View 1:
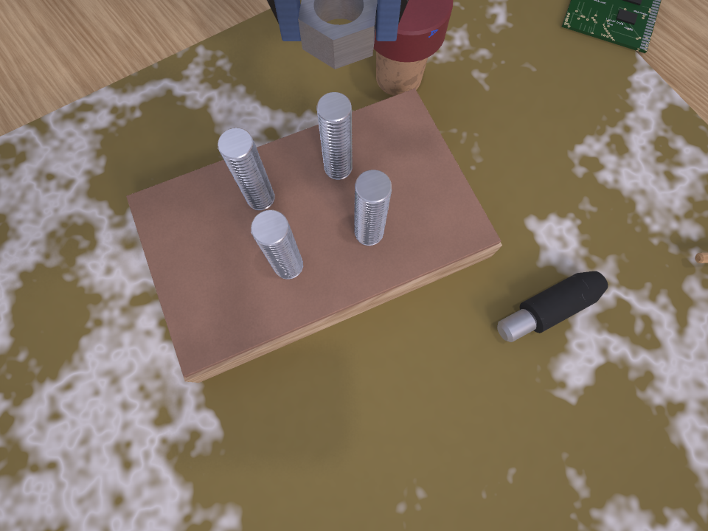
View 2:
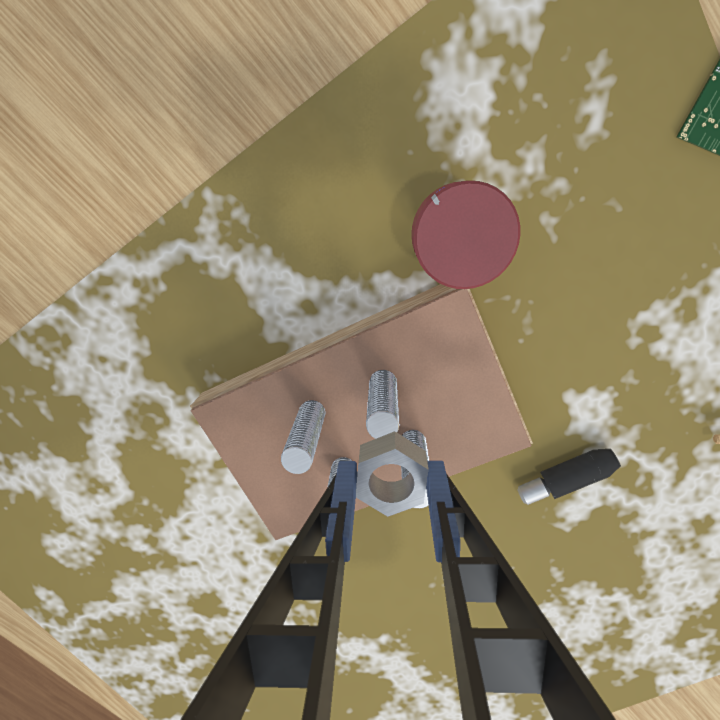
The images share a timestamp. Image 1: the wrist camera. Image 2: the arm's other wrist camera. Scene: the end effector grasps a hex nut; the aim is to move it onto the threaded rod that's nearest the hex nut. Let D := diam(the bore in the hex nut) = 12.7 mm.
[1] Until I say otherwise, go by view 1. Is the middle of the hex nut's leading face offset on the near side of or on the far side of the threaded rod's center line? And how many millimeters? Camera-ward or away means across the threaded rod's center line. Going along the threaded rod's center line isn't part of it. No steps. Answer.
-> Far side, 1.8 mm
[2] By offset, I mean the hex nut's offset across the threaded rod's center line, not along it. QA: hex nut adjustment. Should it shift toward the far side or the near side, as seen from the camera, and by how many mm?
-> Near side, 1.8 mm
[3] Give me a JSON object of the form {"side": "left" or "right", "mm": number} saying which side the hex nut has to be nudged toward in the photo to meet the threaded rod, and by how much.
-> {"side": "left", "mm": 2.8}
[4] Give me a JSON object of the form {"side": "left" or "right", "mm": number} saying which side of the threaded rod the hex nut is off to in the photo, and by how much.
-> {"side": "right", "mm": 2.8}
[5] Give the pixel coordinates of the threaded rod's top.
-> (334, 105)
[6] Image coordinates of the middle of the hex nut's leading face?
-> (339, 36)
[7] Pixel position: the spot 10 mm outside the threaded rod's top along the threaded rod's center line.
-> (332, 85)
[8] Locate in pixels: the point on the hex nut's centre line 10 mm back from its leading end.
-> (338, 5)
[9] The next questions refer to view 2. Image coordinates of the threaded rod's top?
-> (382, 426)
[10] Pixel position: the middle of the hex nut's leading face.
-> (391, 463)
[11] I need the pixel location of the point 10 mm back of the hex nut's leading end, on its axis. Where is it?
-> (391, 483)
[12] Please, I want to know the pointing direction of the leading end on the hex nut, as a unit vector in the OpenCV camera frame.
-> [0.05, -0.34, 0.94]
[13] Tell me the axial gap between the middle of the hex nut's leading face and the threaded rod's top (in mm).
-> 27.0 mm
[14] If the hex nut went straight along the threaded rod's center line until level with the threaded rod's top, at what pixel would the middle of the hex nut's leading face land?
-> (390, 421)
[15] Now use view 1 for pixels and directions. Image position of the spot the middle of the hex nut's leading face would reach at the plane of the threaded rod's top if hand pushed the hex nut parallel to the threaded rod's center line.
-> (342, 101)
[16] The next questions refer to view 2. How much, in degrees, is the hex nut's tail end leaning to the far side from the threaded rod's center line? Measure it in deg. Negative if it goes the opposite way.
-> 0
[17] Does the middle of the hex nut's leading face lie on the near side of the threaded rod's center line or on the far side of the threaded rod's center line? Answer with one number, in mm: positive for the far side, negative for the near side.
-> -2.0
